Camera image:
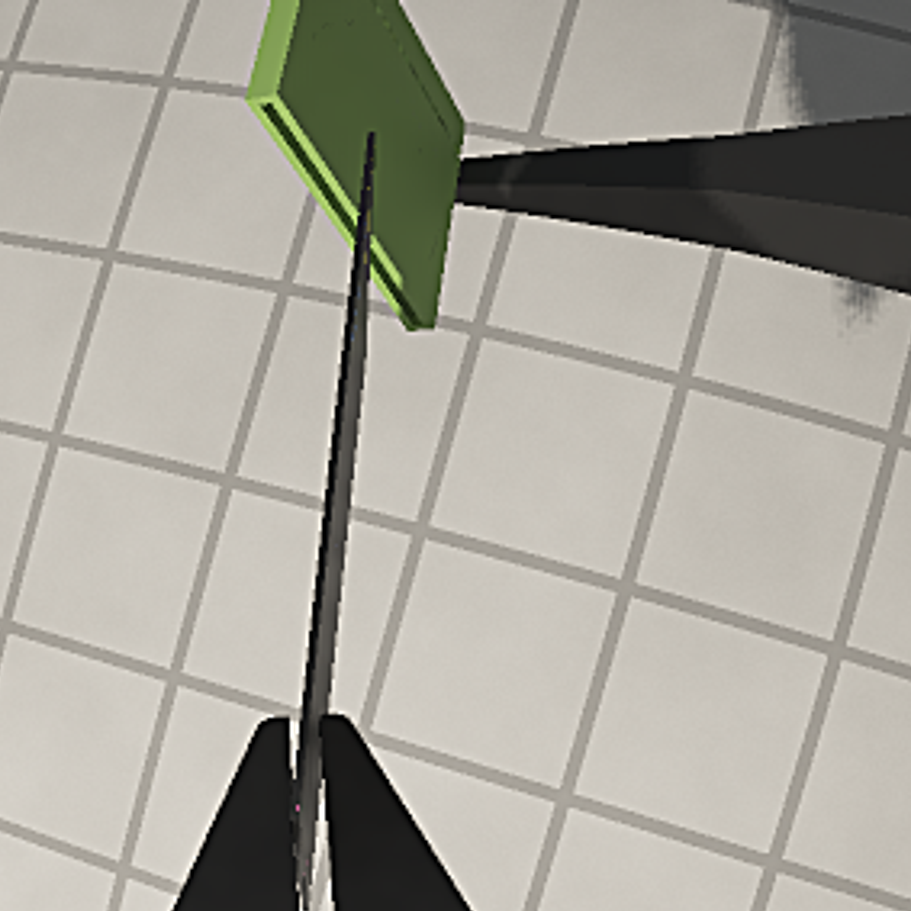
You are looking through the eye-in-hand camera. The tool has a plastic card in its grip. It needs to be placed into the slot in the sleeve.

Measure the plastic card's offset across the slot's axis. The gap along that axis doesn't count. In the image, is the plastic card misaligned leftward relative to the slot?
No
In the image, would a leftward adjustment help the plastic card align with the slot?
Yes
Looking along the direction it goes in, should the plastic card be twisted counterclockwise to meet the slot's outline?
Yes.
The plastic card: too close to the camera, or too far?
Too close
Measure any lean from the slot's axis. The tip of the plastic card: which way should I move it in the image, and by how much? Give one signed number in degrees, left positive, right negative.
-3.0°
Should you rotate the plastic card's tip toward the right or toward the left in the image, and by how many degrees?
Toward the right, 3.0°
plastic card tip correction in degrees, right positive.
3.0
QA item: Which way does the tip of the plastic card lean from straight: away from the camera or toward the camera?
The tip leans 1.6° away from the camera.
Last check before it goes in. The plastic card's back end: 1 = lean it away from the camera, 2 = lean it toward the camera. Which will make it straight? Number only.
1
